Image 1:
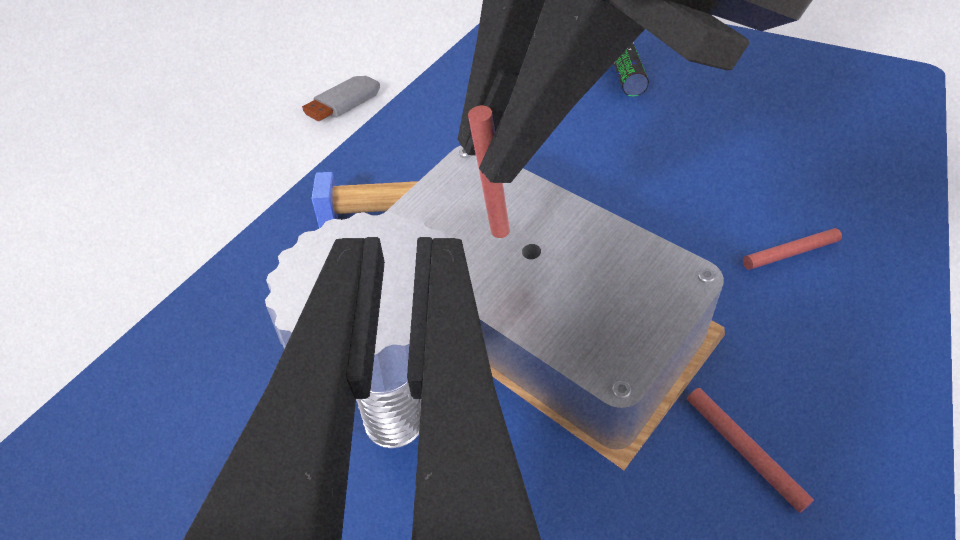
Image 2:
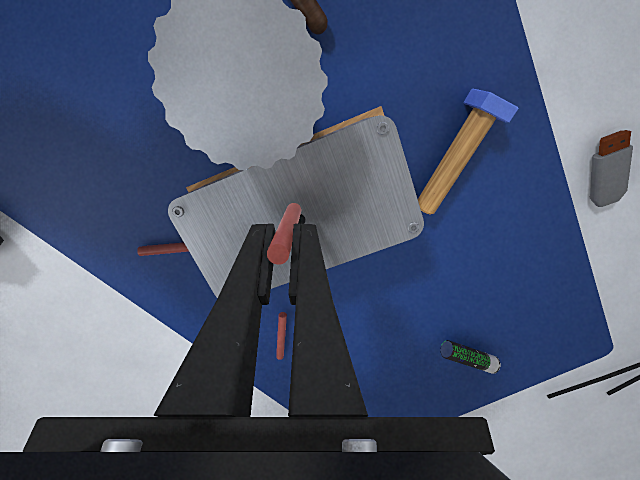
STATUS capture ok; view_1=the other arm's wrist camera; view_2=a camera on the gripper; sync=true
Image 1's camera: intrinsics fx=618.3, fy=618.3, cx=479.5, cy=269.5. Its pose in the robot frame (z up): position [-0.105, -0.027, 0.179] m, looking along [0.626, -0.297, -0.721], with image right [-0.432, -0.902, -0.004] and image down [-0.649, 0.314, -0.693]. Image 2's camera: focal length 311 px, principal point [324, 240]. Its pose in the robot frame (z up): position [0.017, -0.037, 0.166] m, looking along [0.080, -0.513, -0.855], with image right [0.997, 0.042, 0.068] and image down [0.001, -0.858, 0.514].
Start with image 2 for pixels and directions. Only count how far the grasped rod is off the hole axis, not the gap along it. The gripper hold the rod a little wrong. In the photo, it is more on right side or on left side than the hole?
Left side

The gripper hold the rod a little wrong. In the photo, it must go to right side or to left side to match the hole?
Right side

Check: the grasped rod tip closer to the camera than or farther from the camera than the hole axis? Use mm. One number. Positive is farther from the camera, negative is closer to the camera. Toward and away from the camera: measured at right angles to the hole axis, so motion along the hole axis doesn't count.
-9

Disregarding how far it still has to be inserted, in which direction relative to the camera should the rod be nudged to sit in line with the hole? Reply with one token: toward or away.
away
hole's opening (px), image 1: [531, 251]
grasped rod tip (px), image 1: [500, 230]
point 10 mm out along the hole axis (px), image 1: [529, 232]
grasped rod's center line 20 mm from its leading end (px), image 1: [492, 184]
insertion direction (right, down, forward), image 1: [0.14, 0.57, 0.81]
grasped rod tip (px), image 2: [294, 210]
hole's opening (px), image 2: [298, 220]
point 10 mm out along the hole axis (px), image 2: [296, 226]
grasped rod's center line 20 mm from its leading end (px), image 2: [288, 225]
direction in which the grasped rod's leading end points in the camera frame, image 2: [0.00, -0.35, 0.94]
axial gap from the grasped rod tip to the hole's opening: 18 mm
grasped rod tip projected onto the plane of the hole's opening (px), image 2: [297, 199]
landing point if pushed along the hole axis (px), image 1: [506, 264]
